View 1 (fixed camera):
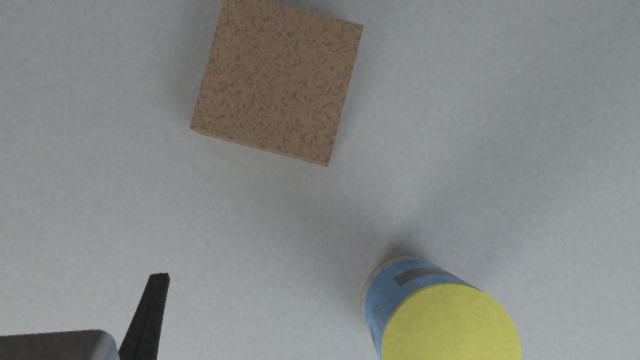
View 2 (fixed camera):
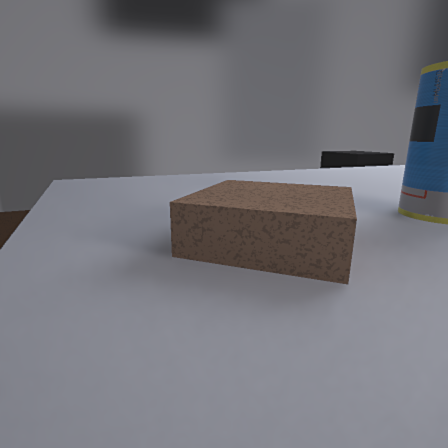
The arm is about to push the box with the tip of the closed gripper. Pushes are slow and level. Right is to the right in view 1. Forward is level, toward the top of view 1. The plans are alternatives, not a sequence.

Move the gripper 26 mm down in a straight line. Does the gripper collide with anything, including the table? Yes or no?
No

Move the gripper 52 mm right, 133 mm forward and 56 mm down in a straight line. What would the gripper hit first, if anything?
The box

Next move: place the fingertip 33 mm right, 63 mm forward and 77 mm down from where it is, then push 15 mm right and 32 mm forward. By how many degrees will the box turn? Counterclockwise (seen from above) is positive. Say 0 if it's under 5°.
0
